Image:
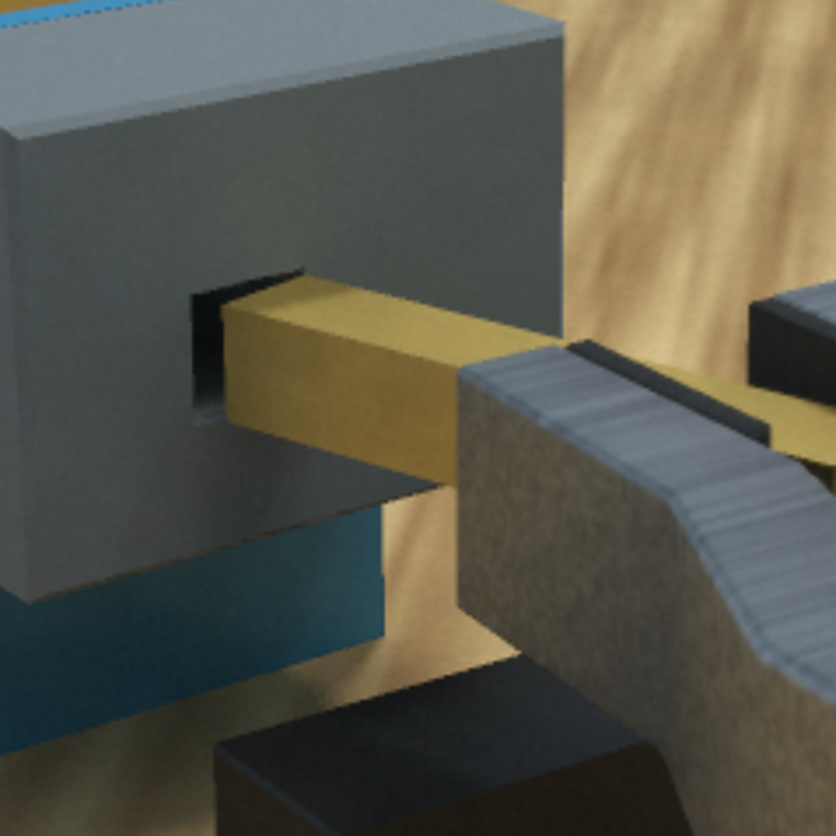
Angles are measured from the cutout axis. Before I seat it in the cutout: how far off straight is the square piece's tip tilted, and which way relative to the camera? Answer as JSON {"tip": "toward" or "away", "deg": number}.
{"tip": "toward", "deg": 11}
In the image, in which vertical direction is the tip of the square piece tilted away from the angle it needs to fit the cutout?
Down
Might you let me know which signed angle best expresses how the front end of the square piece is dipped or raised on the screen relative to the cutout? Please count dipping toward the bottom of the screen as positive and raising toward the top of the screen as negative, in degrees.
+8°
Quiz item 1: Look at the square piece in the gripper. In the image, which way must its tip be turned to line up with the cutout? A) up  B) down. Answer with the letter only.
A
